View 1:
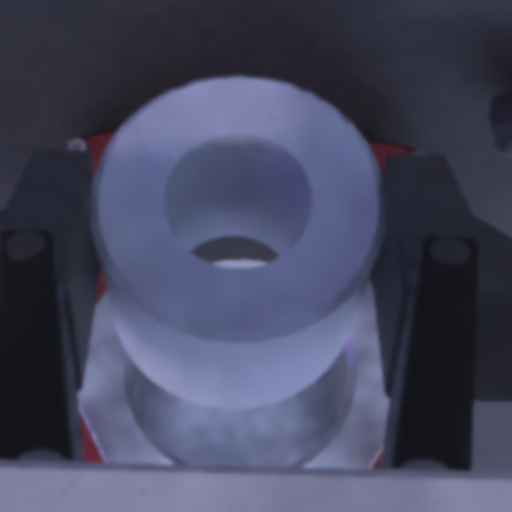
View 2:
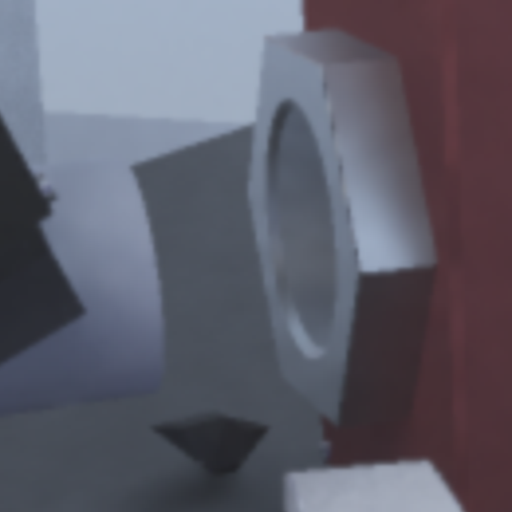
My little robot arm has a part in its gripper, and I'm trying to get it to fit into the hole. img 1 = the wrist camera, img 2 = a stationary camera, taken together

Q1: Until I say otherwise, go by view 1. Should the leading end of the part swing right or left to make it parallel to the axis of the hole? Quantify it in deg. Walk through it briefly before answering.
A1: Leading end at [233, 291]
30 mm back along its center line: [238, 200]
If it were straight, that would be at [234, 208]
The difference has a component of 3.4 px right
At about 7.69 px/mm, that's 3.4 / 7.69 = 0.4 mm
Its back end leans asin(0.4 / 30) = 1° that way, so its leading end points left
So: 1° right
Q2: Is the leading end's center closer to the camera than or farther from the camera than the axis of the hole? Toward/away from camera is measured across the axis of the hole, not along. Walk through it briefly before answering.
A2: View 1: leading end at [233, 291], hole at [239, 368]
View 2: leading end at [135, 274], hole at [299, 229]
Let g be the gap along the axis, d the offset away from view 1's camera, and s the offset to the right in view 1
s ≈ -1.5 mm
In view 1 it looks 12.1 mm out along the axis: 0.29 g + 0.96 d + 0.01 s = 12.1
In view 2 it looks 27.2 mm out along the axis: 0.97 g + 0.05 d + 0.25 s = 27.2
Solving: g = 28.2 mm, d = 4.1 mm
So: farther
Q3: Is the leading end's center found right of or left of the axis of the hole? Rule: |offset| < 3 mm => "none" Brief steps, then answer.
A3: Leading end at [233, 291], hole at [239, 368]
Gap along the axis ≈ 28.3 mm
Pushed straight in, it lands at [232, 346]
Its miss has a component of 8.3 px left
Scale that way ≈ 5.46 px/mm
Offset = 8.3 / 5.46 = 1.5 mm
So: none
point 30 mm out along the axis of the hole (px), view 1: [242, 313]
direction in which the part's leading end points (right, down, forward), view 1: [0.02, 0.29, 0.96]
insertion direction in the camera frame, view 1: [0.03, 0.25, 0.97]
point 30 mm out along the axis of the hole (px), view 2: [121, 248]
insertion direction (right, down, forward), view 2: [0.96, -0.13, 0.26]
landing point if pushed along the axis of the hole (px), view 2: [303, 256]
